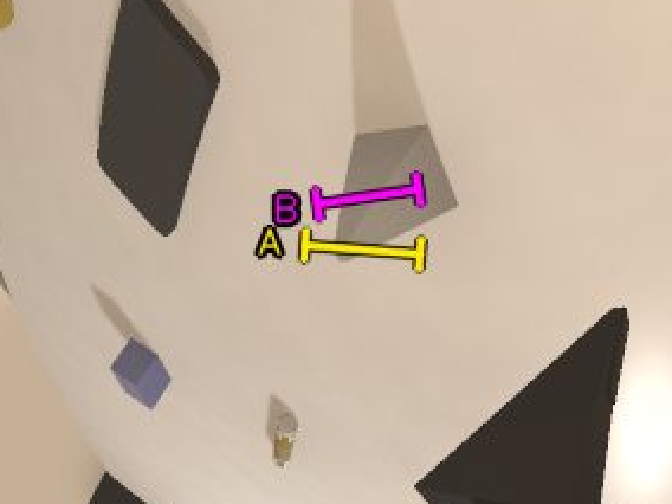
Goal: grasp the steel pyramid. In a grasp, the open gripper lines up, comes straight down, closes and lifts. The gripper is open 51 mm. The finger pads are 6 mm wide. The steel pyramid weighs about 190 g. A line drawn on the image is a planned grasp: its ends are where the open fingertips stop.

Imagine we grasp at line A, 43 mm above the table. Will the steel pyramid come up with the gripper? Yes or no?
Yes
